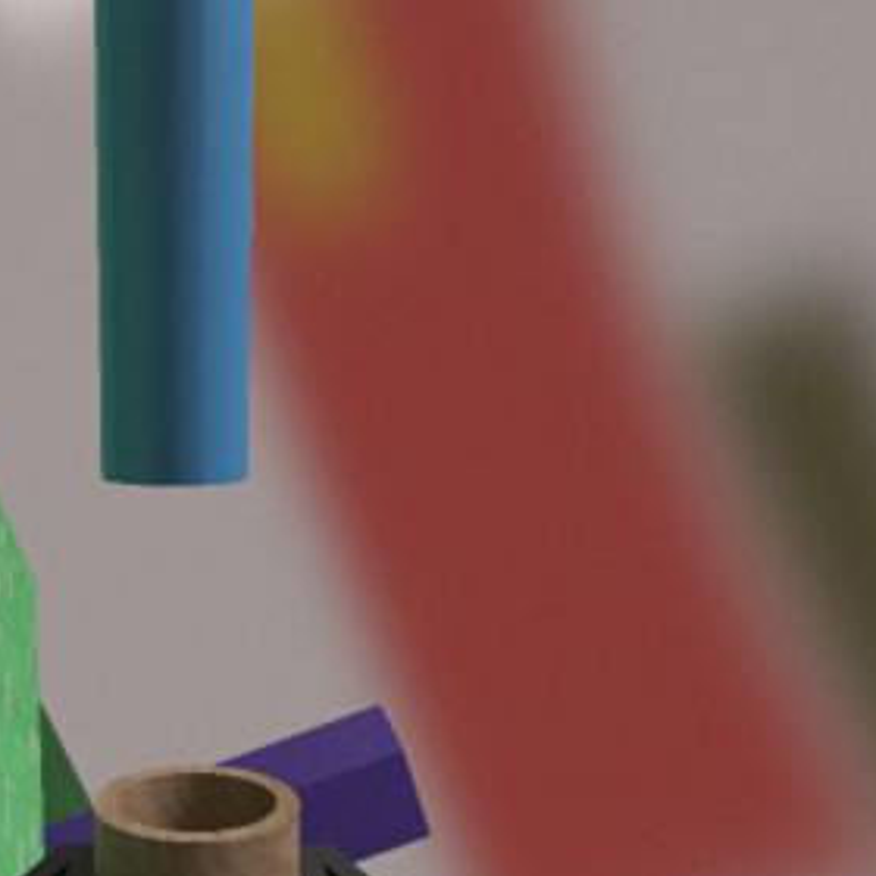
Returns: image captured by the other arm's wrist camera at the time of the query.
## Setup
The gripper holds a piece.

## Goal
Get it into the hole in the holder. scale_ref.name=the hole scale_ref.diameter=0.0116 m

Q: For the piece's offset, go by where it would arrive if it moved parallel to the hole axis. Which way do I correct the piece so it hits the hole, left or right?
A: right
